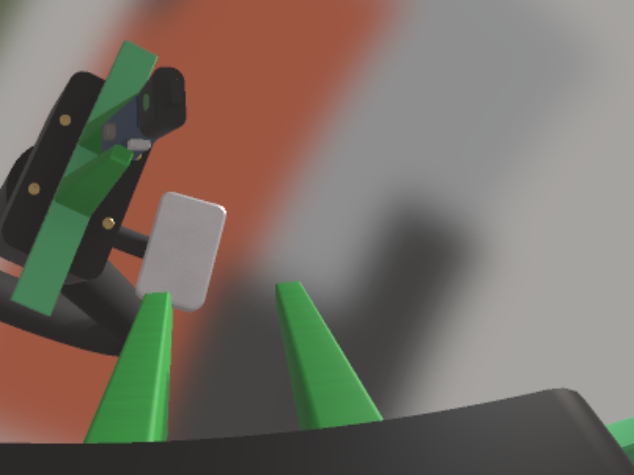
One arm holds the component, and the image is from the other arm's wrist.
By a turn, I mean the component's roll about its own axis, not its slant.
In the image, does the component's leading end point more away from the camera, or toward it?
Toward

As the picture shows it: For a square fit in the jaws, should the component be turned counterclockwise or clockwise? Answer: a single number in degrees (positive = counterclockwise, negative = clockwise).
-24
